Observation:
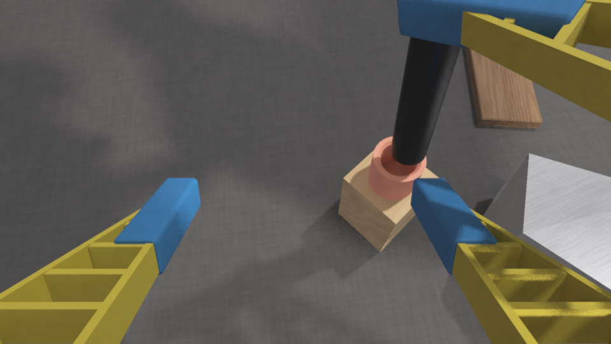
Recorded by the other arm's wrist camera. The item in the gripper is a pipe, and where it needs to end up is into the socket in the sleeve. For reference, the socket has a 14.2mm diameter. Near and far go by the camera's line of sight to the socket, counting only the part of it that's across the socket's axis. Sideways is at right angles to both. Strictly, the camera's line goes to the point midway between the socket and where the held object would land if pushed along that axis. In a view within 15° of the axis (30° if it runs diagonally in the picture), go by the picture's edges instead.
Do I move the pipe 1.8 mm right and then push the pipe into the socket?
No. That move goes the wrong way. Swing the pipe's top 5° right, pivoting on its tip. Shift the pipe 1.8 mm left. Then guide it straight in.
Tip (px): (408, 150)
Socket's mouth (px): (399, 158)
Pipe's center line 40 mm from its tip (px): (429, 64)
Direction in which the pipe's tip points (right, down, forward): [0.10, 0.52, 0.85]
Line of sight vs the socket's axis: 32°
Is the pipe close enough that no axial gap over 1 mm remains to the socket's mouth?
No
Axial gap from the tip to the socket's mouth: 7.3 mm
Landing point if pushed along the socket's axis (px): (403, 160)
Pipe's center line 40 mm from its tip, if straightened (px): (442, 71)
